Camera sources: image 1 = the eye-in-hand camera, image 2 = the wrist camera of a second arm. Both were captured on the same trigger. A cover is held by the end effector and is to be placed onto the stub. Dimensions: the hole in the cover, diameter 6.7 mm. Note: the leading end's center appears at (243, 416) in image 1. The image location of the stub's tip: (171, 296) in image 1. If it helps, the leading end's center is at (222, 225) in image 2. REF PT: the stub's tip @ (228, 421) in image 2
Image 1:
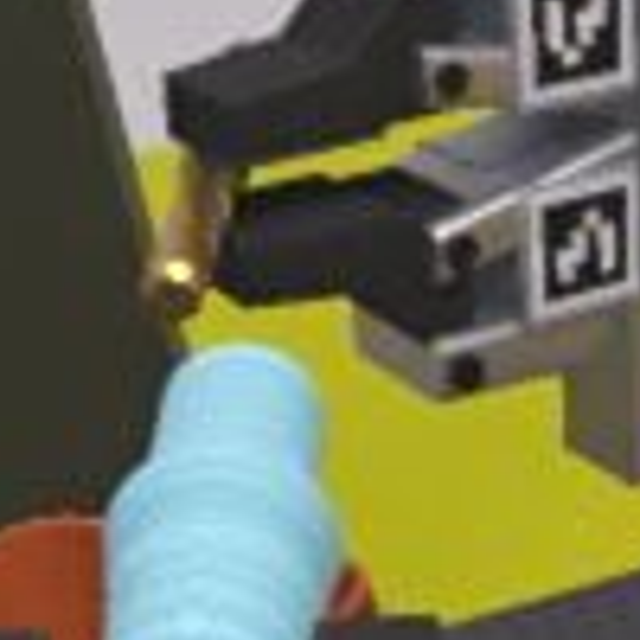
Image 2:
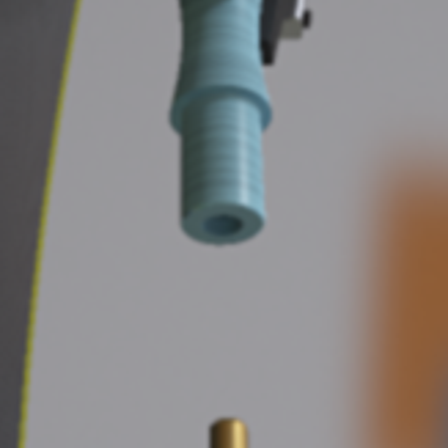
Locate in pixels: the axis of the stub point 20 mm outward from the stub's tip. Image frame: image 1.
(143, 379)
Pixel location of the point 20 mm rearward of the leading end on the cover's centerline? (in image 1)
(224, 537)
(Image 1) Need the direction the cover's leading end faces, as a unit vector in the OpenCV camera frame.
[-0.07, -0.36, 0.93]
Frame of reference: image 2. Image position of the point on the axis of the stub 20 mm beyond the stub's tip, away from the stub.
(228, 305)
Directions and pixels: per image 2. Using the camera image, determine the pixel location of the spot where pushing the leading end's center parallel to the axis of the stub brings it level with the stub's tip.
(220, 400)
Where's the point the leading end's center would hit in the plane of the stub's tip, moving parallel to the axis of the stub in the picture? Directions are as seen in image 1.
(270, 288)
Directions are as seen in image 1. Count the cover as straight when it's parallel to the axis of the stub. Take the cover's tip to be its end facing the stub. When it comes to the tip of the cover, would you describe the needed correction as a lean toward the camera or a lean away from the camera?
Away
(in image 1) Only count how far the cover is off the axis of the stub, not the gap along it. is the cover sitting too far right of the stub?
yes
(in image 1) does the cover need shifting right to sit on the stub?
no
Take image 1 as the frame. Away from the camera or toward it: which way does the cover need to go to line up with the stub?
away
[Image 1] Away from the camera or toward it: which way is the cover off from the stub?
toward
